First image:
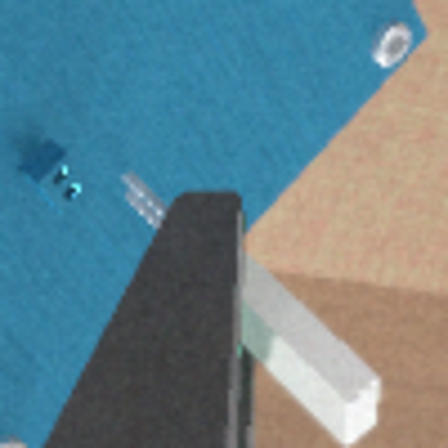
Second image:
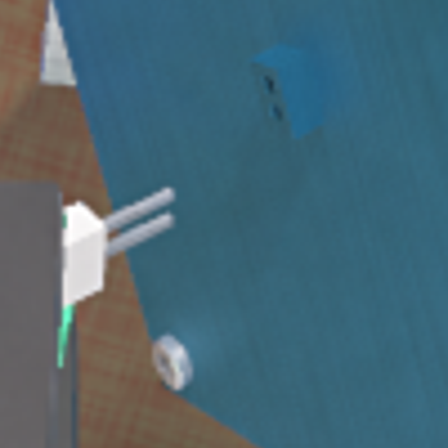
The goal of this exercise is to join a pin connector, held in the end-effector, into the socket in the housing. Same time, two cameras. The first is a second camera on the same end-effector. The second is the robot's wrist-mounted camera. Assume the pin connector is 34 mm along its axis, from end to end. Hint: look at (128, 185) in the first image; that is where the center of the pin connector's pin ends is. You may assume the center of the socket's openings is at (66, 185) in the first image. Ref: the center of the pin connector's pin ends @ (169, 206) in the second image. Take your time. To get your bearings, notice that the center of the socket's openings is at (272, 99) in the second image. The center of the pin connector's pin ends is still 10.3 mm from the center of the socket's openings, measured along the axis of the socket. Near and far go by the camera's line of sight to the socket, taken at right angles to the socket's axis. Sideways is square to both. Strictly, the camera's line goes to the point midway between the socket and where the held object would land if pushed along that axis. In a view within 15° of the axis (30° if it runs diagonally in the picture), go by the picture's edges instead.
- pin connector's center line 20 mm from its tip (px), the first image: (261, 314)
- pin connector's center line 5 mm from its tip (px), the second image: (119, 231)
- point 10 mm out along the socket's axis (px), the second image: (173, 155)
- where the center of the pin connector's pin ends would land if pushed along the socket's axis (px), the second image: (269, 149)
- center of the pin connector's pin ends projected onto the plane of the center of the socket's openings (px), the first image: (64, 136)
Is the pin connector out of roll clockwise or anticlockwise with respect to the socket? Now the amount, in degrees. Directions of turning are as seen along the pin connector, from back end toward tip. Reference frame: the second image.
Can't tell exactly from this view: probably between 45 degrees clockwise and 14 degrees clockwise. A closer look or another angle would help.
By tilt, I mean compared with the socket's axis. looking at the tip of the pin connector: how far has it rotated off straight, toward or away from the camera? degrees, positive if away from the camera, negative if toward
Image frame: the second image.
+6°
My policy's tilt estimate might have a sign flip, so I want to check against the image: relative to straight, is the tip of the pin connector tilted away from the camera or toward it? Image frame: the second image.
The tip is tilted away from the camera.
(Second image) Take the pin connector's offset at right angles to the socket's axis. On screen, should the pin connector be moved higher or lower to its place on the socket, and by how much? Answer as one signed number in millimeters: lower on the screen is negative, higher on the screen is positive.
+3.5 mm
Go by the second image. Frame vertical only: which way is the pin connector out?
Toward the bottom
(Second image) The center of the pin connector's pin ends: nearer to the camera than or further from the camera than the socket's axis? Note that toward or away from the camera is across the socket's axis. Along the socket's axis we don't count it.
further
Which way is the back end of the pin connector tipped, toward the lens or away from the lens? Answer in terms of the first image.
Away from the lens
